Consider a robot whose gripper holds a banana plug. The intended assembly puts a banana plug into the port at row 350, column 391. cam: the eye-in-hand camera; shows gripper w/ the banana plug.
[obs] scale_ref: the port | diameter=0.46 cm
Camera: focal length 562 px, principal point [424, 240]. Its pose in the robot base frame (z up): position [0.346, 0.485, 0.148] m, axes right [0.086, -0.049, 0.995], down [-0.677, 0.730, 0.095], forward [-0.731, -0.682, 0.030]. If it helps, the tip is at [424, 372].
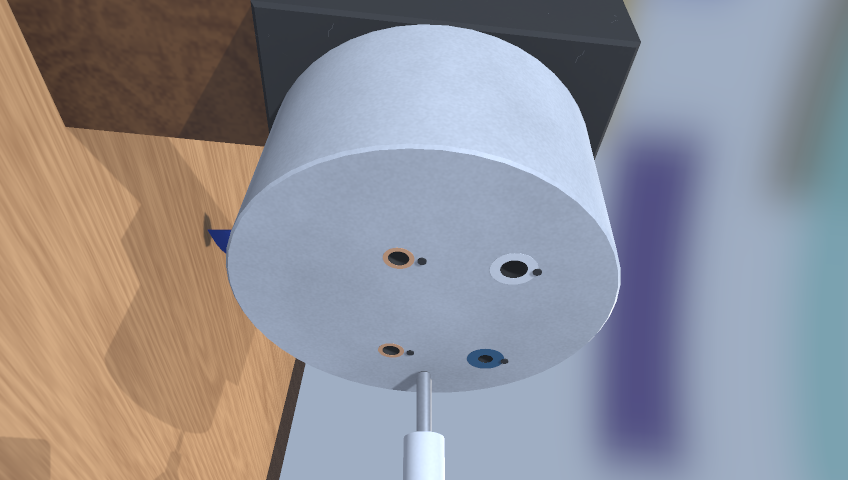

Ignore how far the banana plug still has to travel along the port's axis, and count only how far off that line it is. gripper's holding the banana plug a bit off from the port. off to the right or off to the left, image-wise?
to the right
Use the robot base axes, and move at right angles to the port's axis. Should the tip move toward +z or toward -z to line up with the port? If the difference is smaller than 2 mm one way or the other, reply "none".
-z
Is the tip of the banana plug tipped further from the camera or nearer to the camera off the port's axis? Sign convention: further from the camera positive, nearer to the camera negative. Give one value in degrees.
-5
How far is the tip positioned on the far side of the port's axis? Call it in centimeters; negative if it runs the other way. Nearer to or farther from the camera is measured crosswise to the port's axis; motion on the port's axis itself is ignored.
0.98
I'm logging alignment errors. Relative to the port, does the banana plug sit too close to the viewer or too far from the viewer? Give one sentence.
It sits too far from the viewer.
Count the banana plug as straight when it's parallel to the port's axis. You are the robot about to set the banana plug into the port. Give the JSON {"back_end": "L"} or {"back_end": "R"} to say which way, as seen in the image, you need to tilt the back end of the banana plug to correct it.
{"back_end": "L"}
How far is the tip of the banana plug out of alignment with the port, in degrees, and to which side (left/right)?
3 degrees, left
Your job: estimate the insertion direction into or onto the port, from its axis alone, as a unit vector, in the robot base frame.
[0.00, -1.00, 0.00]
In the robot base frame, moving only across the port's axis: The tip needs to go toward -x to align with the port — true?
No
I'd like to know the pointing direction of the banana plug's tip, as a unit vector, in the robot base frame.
[0.09, -0.99, -0.06]
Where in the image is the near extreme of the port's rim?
[391, 345]
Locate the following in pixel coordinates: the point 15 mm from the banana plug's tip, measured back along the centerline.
[424, 426]
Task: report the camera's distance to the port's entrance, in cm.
15.2 cm
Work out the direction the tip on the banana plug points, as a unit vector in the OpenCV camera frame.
[0.00, -0.79, 0.61]
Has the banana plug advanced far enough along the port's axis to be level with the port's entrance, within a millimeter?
Yes
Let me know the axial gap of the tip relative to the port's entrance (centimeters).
0.03 cm
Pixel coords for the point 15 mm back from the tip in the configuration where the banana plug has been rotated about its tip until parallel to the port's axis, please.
[421, 424]
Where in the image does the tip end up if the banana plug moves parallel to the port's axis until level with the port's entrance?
[424, 371]
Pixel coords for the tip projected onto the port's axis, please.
[390, 351]
